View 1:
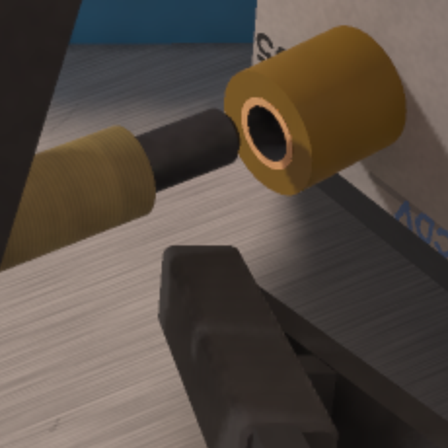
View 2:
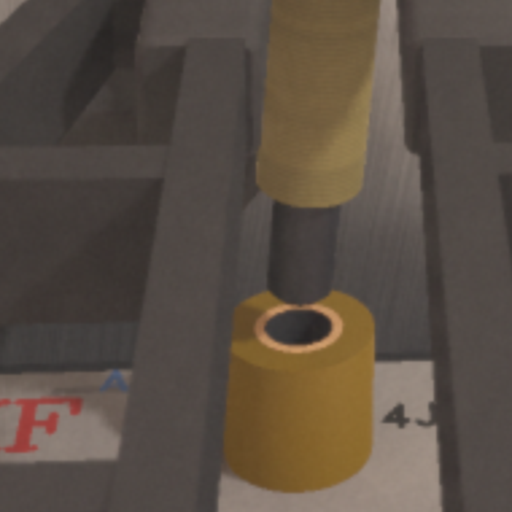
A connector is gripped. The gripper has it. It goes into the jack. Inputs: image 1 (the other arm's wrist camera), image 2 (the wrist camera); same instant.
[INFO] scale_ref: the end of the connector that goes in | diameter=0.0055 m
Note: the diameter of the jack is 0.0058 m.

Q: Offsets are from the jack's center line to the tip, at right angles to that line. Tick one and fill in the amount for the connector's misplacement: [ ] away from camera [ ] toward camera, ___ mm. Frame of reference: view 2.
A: Toward camera, 2.4 mm
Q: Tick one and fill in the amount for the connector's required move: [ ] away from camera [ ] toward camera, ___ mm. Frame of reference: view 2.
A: Away from camera, 2.4 mm
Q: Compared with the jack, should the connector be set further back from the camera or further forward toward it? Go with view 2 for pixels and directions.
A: Further back
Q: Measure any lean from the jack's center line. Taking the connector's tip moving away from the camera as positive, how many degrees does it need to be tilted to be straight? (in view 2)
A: -3°
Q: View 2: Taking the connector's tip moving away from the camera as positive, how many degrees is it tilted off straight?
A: 3°
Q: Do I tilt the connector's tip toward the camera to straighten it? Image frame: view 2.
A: Yes.
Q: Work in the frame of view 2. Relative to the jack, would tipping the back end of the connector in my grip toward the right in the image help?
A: No
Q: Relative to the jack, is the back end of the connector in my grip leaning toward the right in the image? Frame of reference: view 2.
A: Yes
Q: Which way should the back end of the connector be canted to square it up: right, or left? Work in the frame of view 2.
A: It should be canted left.
